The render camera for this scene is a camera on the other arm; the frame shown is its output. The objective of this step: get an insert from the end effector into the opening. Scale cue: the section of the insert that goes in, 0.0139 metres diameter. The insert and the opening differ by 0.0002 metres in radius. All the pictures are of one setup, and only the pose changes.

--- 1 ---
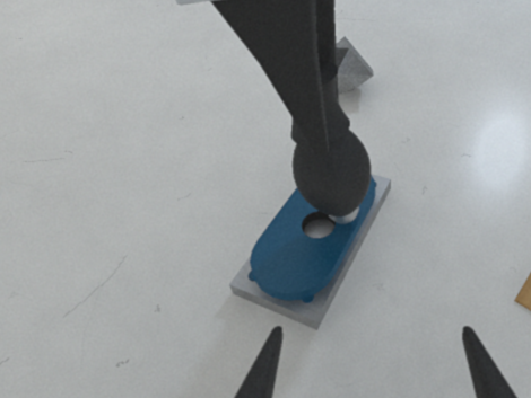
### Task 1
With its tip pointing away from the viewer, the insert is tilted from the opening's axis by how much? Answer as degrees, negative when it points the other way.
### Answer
-5

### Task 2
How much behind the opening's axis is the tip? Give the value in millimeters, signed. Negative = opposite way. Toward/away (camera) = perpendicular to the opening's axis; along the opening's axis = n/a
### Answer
0.6
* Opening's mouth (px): [318, 224]

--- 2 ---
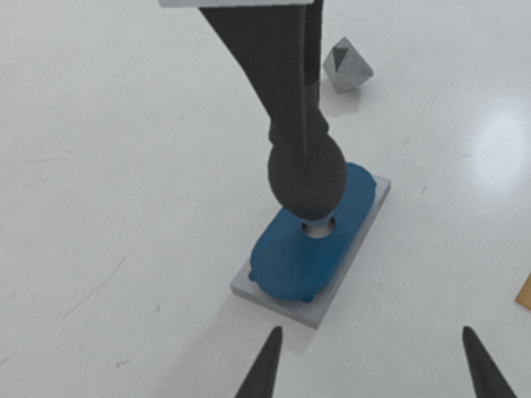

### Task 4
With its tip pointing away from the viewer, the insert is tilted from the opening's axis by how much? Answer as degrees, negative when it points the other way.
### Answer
-5

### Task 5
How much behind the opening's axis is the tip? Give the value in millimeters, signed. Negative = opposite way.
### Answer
0.0
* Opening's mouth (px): [318, 224]

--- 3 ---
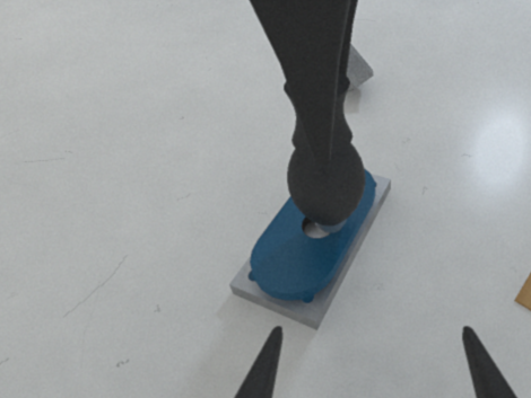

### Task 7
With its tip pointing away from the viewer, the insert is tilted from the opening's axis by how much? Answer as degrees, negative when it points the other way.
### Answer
-4

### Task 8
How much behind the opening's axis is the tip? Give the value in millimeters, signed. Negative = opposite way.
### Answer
-1.4
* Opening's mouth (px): [318, 224]

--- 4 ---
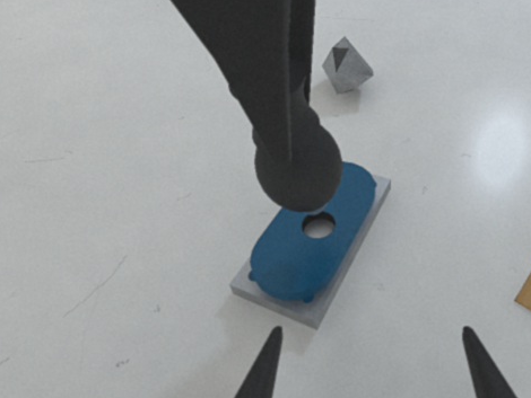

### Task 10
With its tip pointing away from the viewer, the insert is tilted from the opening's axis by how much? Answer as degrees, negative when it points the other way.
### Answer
9

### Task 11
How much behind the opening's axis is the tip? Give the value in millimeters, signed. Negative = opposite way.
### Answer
-2.1
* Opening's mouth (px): [318, 224]

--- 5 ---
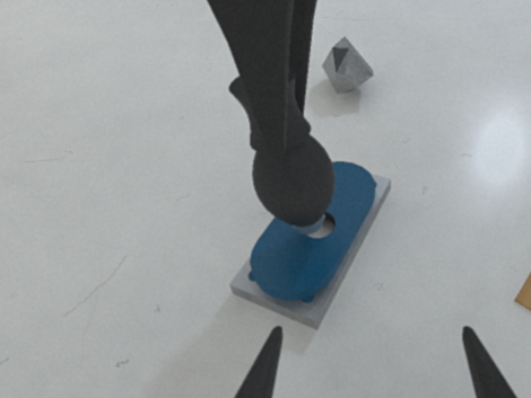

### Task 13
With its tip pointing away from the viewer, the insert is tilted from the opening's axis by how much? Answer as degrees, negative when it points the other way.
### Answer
-7

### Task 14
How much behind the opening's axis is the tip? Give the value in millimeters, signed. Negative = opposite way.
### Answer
-3.8
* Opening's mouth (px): [318, 224]
